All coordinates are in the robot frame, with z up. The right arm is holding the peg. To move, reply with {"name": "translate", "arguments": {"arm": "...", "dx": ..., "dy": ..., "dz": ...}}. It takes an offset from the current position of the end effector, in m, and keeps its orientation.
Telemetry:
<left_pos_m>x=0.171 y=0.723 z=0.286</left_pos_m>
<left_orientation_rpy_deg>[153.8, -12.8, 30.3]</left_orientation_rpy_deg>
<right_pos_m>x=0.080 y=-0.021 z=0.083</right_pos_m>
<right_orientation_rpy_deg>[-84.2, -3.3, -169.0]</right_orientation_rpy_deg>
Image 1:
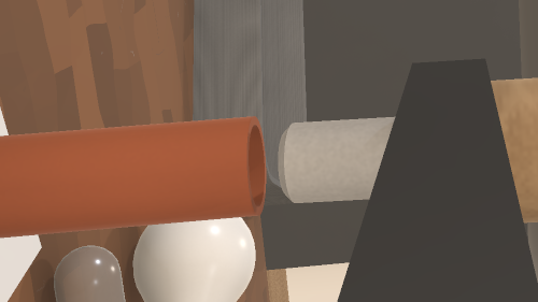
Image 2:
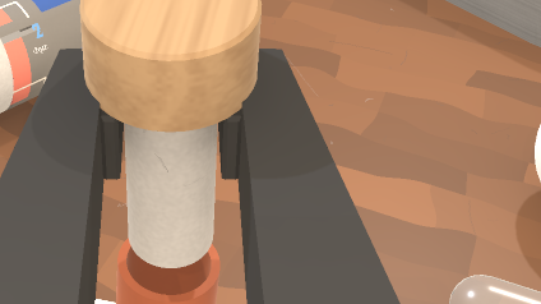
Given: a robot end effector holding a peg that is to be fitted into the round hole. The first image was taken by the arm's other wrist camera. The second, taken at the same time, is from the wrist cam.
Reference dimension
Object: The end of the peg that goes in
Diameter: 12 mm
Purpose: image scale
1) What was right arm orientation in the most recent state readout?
[-84.2, -3.3, -169.0]
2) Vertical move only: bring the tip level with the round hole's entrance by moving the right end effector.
{"name": "translate", "arguments": {"arm": "right", "dx": 0.000, "dy": 0.000, "dz": -0.004}}
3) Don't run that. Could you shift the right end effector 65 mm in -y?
{"name": "translate", "arguments": {"arm": "right", "dx": 0.000, "dy": -0.065, "dz": 0.000}}
